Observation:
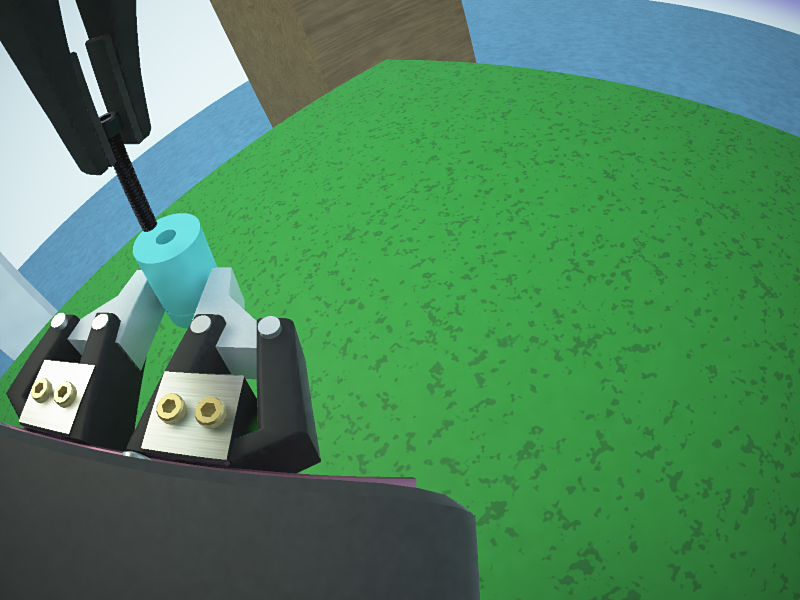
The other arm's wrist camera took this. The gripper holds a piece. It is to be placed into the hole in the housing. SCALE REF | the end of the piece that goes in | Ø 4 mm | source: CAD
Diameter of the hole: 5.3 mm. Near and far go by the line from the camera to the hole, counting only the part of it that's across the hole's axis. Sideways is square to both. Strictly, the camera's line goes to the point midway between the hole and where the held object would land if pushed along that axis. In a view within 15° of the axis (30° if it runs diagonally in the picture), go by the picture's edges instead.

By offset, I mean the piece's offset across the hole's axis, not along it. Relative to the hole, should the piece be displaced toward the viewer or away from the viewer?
Away from the viewer
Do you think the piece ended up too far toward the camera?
Yes
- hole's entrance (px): (165, 236)
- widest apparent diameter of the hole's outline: 22 px
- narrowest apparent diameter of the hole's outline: 12 px
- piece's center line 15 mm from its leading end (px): (124, 170)
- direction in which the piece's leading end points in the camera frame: [0.00, 0.65, 0.76]
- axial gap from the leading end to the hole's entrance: 0.0054 m
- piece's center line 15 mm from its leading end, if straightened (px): (125, 170)
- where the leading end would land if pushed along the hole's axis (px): (158, 244)
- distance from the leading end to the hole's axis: 0.0027 m
